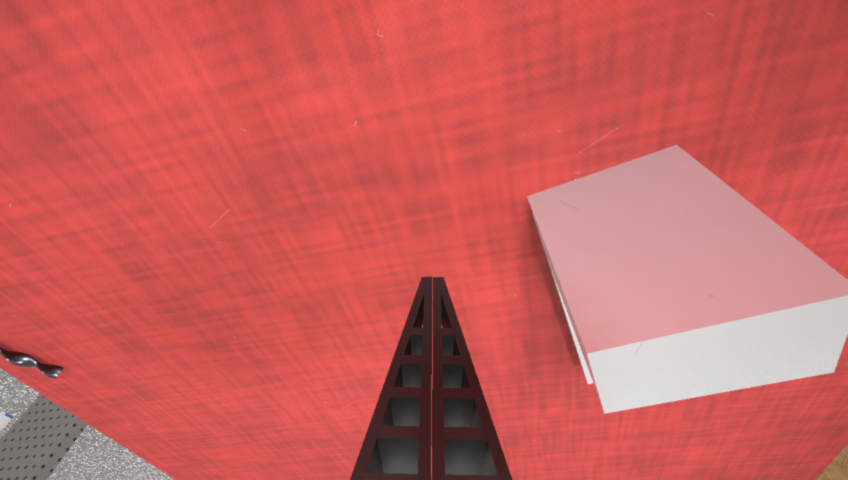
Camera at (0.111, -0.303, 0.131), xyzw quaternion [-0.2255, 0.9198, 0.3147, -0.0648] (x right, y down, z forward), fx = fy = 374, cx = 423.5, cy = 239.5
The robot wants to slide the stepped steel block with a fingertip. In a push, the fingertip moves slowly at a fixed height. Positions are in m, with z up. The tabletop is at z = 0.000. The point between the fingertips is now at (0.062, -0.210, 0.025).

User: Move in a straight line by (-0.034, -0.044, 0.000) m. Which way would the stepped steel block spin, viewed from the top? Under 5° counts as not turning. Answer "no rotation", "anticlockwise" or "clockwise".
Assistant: clockwise
